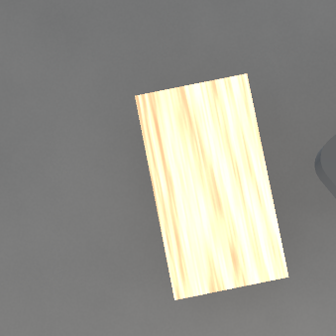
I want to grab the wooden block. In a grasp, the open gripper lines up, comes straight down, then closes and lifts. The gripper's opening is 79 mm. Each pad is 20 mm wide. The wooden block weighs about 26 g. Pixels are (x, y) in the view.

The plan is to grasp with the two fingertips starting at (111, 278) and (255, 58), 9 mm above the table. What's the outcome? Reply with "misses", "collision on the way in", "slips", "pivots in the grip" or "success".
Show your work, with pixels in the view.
Way in: clear.
The fingers overlap it by 14 mm from their tips.
Width at the pads: 51 mm
Once gripped, the pads press on it about 10° from head-on.
Weight: about 26 g
Center of mass: (212, 189), 13 mm horizontally from the middle of where it's gripped
The pads can hold that.
Answer: success
